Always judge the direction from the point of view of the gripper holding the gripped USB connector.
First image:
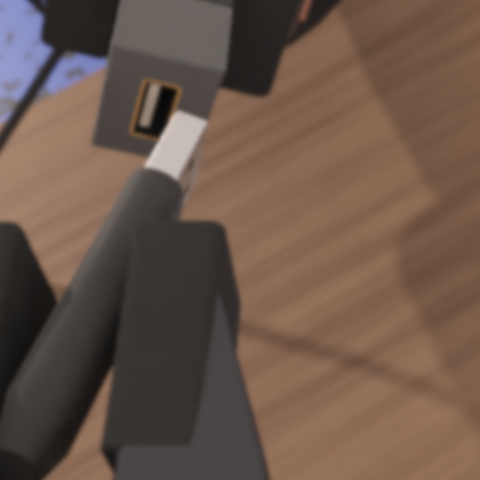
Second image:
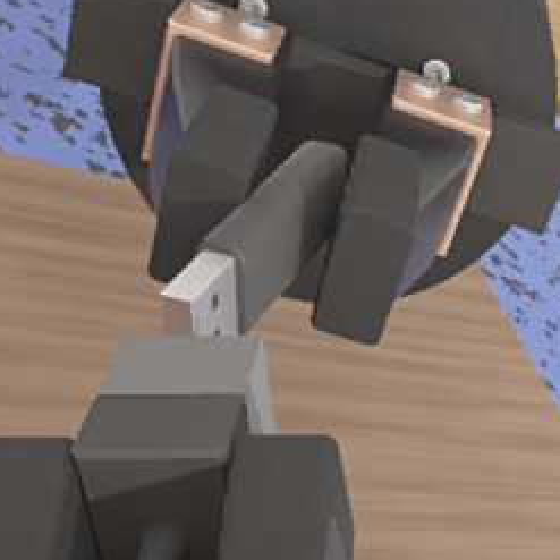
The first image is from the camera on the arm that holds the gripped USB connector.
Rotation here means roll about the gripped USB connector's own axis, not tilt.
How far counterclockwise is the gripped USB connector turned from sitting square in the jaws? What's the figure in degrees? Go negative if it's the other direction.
-15
